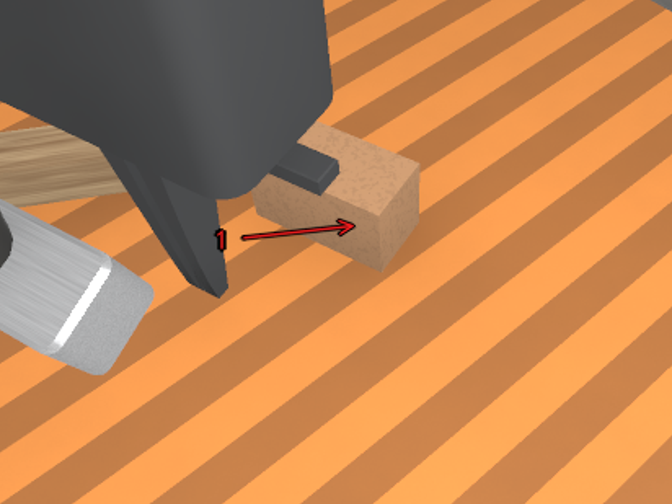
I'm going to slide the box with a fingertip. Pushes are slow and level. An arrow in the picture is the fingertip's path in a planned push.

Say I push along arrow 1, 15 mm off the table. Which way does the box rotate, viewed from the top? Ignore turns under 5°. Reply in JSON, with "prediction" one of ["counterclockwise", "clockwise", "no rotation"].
{"prediction": "counterclockwise"}

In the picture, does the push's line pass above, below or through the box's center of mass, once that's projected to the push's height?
Below it

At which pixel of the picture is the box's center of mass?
[334, 190]

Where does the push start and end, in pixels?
From [243, 237] to [352, 225]
